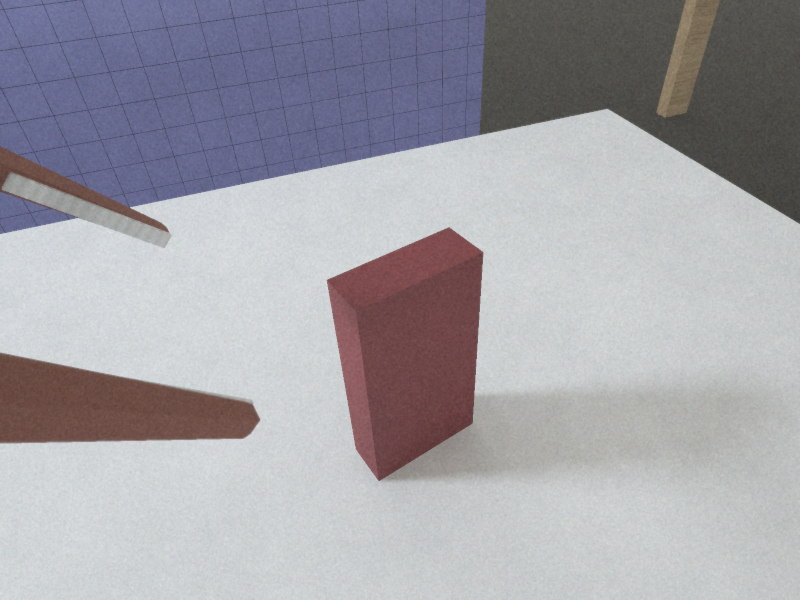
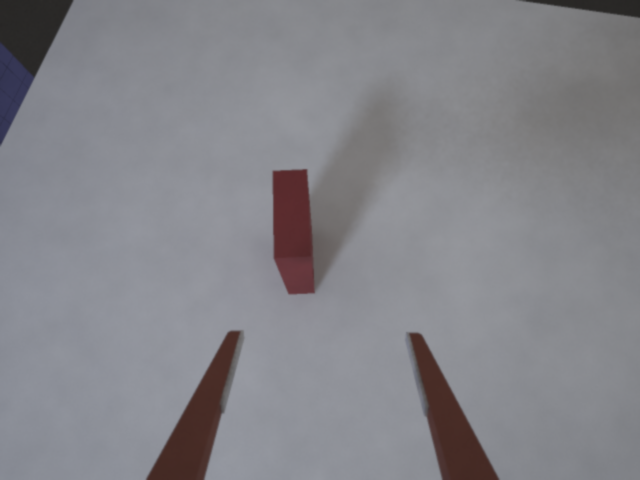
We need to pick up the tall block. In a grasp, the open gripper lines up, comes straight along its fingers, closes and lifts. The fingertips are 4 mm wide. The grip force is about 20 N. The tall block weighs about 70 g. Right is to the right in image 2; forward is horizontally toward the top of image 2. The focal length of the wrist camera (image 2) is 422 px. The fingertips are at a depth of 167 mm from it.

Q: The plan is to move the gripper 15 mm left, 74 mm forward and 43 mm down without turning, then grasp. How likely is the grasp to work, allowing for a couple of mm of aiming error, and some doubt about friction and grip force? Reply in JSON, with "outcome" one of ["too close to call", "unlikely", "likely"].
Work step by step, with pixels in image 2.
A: Open fingertips: (239, 204) and (355, 205)
Their height above the table: 73 mm
Way in: clear.
The fingers overlap it by 27 mm from their tips.
Width at the pads: 18 mm
Once gripped, the pads press on it head-on.
Weight: about 70 g
Center of mass: (296, 240)
The pads can hold that.
Answer: {"outcome": "likely"}

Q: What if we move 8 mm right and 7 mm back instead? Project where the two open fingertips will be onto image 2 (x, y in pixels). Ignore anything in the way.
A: (263, 352) and (427, 355)

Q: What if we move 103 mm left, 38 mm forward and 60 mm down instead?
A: (85, 276) and (198, 277)
